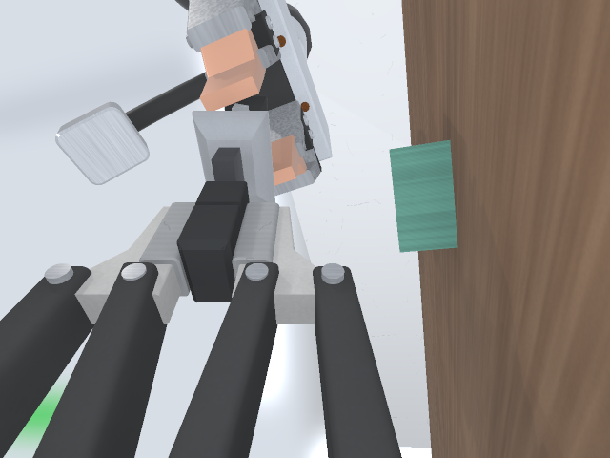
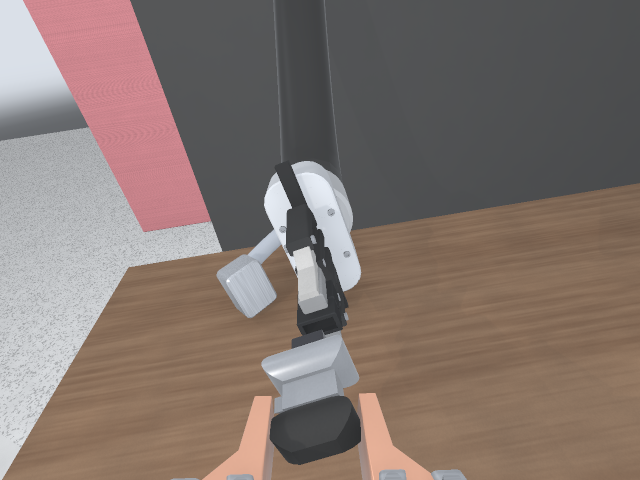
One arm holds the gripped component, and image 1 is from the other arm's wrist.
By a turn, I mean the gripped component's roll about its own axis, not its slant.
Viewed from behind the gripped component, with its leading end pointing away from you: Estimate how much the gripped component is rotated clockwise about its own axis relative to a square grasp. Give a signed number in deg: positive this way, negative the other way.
-19
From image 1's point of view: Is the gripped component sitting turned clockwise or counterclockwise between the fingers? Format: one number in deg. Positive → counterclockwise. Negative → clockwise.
-19
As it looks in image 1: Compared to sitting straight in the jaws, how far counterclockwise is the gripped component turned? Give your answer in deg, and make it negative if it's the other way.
-19
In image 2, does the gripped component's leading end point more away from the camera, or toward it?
Away
